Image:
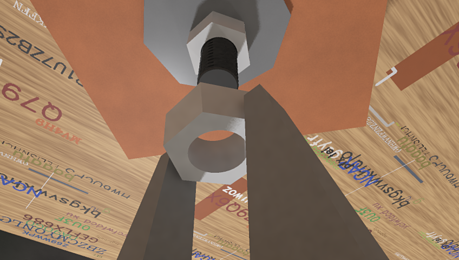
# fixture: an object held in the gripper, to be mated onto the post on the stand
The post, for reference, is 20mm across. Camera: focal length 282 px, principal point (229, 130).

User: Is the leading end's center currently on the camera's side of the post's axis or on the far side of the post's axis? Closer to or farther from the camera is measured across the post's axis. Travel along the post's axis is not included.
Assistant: camera's side

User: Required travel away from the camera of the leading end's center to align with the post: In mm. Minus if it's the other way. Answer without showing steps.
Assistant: +2.5

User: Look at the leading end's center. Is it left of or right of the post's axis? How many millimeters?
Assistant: 0.7 mm left

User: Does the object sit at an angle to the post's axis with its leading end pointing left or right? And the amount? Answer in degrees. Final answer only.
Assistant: 6 deg left
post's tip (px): (217, 86)
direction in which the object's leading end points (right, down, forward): [-0.12, -0.66, 0.75]
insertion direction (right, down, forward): [-0.01, -0.66, 0.75]
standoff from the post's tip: 28.6 mm
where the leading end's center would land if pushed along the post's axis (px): (216, 81)
